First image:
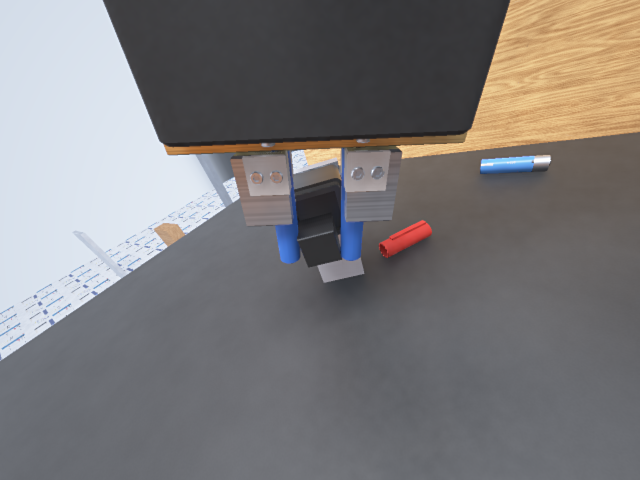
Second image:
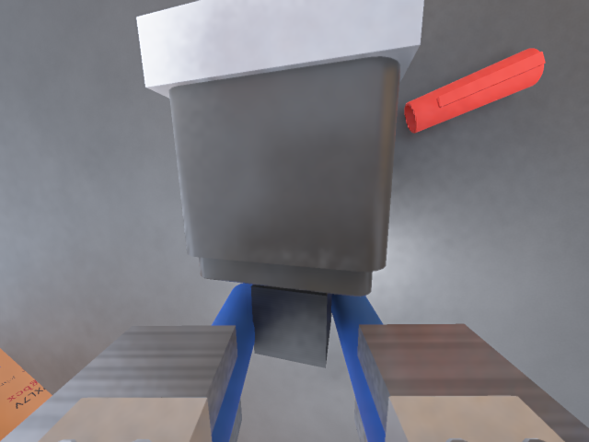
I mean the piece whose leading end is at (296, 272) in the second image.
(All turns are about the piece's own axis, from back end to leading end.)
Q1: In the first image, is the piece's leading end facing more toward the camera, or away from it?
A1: Away

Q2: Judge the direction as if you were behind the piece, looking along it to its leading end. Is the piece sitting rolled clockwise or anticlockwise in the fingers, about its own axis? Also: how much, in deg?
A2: Anticlockwise, 14.0°
